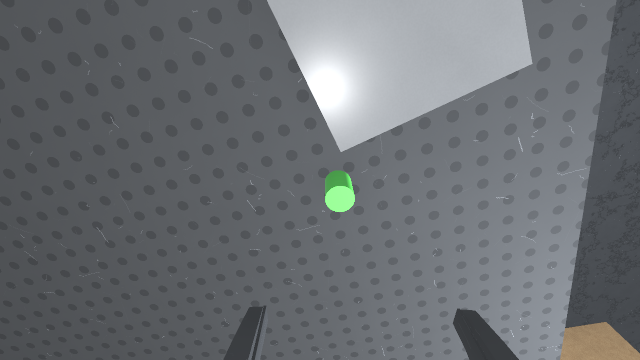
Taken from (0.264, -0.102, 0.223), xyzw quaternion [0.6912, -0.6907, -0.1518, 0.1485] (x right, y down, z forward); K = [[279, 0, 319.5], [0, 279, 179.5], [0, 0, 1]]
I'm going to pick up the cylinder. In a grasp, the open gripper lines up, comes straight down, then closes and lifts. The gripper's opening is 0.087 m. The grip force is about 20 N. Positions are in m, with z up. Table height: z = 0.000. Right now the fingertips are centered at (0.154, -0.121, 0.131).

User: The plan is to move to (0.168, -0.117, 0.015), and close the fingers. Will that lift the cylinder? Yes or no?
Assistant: Yes

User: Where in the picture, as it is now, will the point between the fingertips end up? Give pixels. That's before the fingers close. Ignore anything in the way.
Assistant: (339, 182)
